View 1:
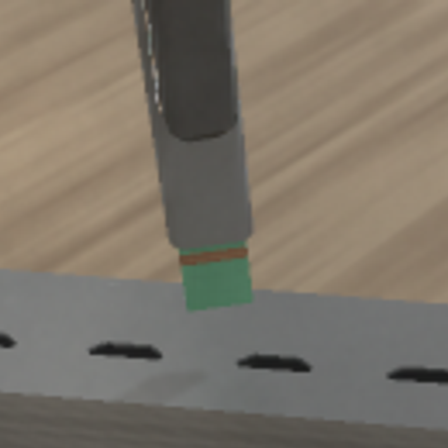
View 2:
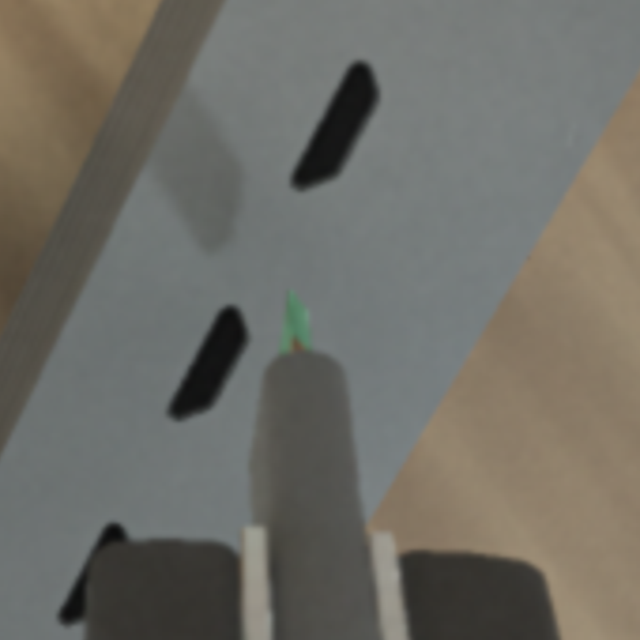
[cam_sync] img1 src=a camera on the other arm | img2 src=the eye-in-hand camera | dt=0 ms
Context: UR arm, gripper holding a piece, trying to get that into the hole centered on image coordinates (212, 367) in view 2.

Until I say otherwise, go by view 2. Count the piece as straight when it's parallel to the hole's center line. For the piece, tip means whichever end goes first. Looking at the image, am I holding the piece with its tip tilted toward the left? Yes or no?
No

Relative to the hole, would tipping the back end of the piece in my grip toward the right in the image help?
Yes

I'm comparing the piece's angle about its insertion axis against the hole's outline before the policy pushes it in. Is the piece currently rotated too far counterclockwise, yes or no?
Yes.

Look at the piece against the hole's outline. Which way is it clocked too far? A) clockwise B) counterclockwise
B

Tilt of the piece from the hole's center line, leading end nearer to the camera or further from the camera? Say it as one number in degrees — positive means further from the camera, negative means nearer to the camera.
4

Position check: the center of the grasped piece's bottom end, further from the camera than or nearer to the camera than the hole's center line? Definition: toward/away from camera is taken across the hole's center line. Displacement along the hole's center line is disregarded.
nearer

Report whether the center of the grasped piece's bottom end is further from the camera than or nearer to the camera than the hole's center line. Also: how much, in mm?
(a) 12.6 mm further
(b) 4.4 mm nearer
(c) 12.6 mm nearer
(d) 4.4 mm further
b
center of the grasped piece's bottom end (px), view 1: x=219, y=303
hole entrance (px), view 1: x=274, y=362
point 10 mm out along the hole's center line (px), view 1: x=270, y=287
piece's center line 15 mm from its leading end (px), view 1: x=205, y=189
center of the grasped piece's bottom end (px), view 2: x=290, y=345
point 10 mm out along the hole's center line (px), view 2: x=226, y=454
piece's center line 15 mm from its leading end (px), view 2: x=301, y=474
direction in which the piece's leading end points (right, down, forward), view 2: [0.08, -0.48, 0.87]
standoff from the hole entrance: 6.3 mm
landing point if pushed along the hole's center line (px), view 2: x=279, y=293
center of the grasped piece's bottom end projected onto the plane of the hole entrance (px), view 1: x=223, y=350
